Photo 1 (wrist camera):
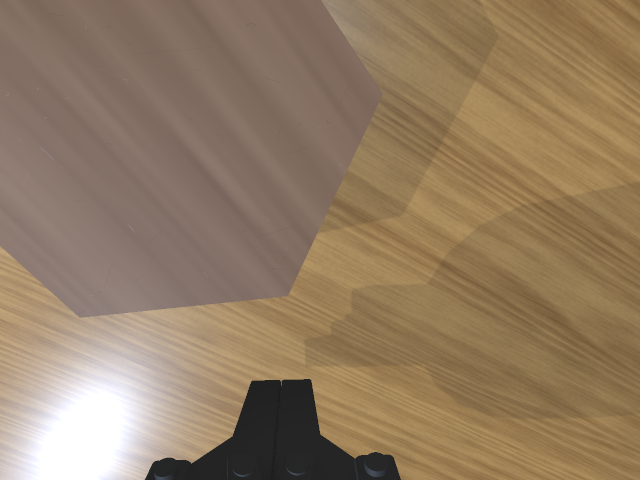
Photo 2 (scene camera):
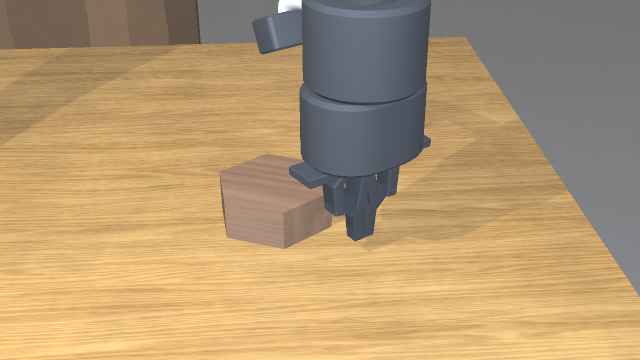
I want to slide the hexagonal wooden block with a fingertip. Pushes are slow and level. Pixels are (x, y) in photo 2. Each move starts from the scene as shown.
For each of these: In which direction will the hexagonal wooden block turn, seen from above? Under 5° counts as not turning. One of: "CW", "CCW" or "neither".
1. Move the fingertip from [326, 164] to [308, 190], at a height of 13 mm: CW
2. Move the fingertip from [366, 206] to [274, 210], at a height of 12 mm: CW
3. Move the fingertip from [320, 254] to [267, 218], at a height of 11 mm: CW
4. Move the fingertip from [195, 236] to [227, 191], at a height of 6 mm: CW
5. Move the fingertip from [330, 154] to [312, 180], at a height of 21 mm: CW
